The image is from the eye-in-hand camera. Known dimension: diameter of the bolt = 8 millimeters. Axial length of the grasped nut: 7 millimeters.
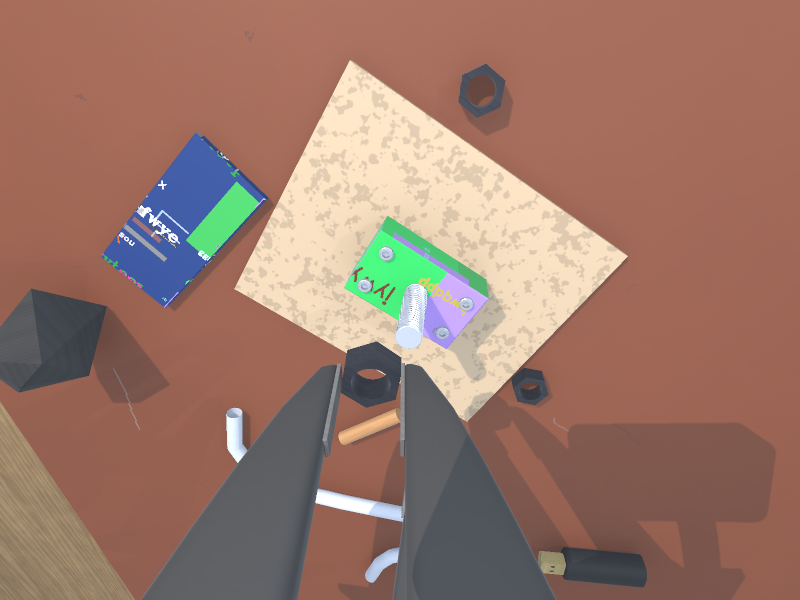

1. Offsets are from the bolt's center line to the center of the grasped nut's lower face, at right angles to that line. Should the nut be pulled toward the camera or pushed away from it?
pushed
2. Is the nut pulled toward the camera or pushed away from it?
pulled
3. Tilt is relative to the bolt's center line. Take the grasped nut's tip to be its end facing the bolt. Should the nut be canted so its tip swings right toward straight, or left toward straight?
Right
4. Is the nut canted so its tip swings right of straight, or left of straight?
Left
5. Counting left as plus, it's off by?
8 mm
